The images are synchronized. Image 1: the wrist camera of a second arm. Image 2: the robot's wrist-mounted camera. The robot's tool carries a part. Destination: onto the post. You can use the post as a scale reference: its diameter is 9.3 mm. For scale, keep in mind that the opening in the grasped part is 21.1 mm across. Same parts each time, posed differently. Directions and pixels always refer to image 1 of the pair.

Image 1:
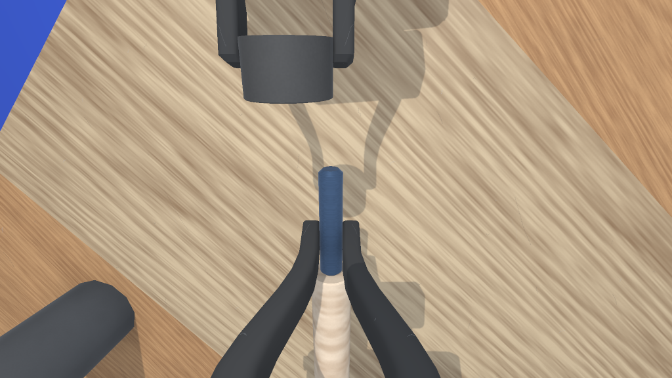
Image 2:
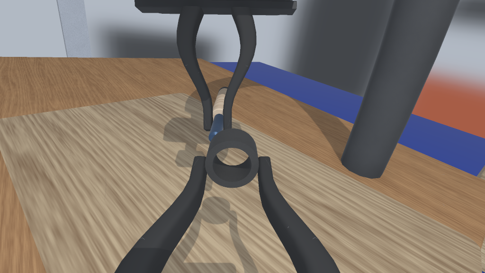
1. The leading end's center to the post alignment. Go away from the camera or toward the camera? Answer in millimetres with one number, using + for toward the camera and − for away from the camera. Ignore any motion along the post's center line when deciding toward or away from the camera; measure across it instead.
-2.2
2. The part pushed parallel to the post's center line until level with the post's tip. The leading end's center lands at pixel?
[292, 171]

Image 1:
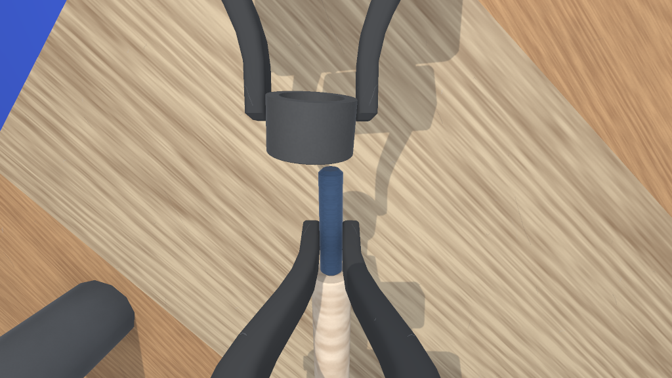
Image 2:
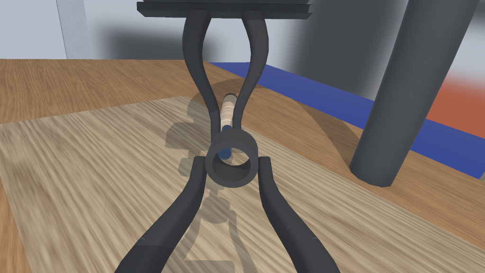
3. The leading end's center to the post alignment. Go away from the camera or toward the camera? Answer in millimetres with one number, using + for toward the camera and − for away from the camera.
-6.9
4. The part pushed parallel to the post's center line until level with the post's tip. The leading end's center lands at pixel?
[310, 175]

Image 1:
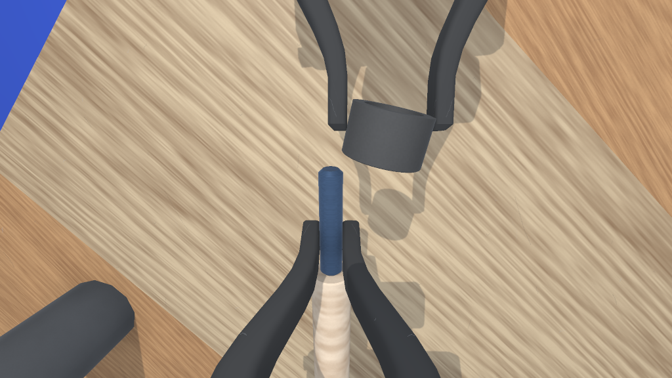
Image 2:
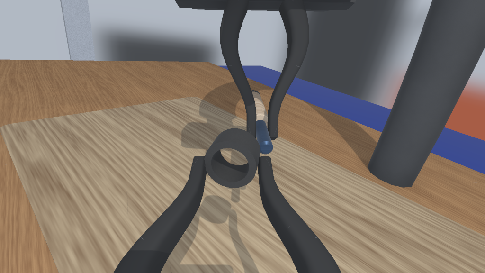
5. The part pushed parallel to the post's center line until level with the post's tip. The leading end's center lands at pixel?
[380, 169]
